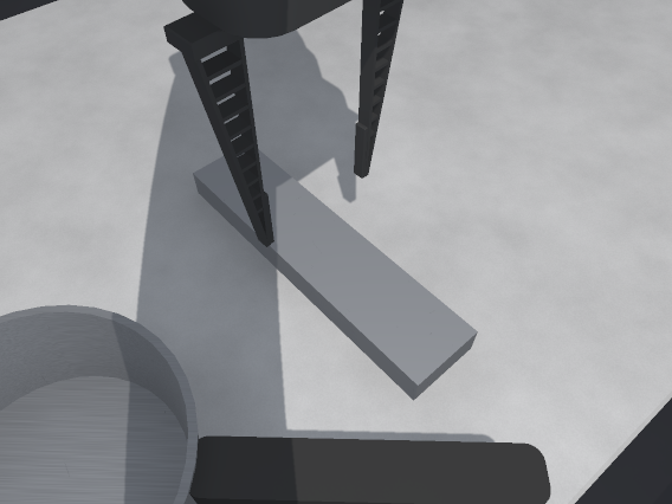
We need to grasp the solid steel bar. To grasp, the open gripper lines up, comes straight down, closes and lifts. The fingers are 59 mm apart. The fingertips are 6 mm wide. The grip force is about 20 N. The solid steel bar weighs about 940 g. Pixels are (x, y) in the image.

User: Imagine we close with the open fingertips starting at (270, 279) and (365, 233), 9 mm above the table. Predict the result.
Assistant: It's held firmly, and lifts cleanly.
